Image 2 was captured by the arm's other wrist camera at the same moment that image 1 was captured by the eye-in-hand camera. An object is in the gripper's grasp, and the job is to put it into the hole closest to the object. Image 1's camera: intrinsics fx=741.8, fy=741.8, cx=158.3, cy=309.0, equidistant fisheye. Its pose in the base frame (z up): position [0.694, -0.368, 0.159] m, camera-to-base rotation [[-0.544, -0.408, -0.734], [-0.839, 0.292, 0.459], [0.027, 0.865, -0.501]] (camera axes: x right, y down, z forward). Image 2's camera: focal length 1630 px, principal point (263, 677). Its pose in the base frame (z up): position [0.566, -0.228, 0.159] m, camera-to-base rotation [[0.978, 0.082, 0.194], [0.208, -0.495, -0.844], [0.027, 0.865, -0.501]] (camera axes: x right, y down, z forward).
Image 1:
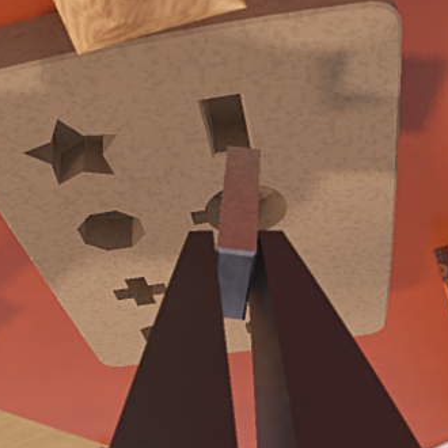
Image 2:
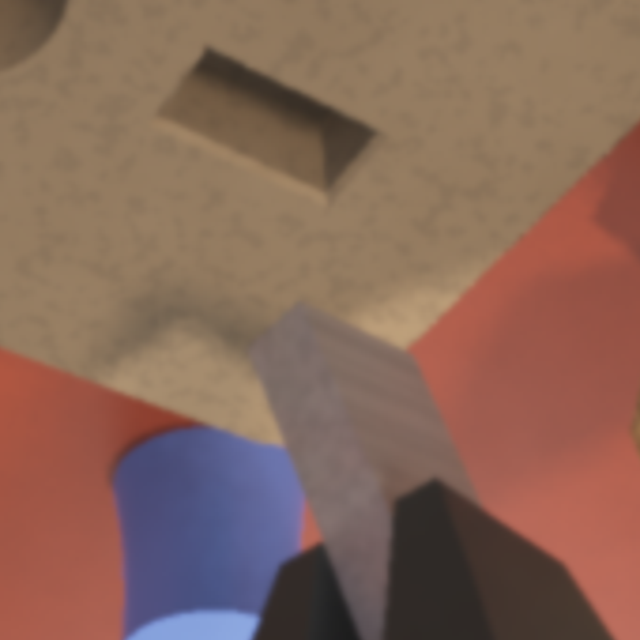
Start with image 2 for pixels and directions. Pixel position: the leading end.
(330, 346)
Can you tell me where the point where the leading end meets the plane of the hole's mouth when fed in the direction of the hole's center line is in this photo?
(319, 171)
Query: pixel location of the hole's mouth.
(269, 129)
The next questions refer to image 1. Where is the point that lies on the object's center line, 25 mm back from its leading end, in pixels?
(233, 267)
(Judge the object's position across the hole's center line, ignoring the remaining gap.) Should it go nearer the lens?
No
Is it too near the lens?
Yes
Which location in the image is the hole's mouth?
(227, 126)
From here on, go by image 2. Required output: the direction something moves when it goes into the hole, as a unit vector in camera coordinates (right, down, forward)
[-0.03, -0.87, 0.50]
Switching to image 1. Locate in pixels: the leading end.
(240, 179)
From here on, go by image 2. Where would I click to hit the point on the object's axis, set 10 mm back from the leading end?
(372, 444)
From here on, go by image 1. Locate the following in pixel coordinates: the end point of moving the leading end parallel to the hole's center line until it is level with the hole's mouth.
(230, 105)
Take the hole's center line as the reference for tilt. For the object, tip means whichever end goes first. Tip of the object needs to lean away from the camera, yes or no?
No
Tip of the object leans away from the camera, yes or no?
Yes
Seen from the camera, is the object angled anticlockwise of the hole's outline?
No
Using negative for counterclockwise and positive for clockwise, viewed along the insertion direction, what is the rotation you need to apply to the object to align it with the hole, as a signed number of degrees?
-14°
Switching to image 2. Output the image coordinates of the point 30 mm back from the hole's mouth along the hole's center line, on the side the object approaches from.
(280, 406)
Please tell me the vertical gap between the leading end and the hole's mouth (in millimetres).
20.0 mm
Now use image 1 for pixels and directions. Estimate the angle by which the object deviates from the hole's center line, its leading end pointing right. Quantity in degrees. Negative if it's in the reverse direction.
6
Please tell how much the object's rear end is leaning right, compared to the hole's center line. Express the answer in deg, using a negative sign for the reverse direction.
-6
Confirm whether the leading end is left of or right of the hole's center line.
Right
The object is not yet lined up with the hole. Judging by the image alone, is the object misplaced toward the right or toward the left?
Toward the right
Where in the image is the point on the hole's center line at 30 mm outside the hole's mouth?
(240, 242)
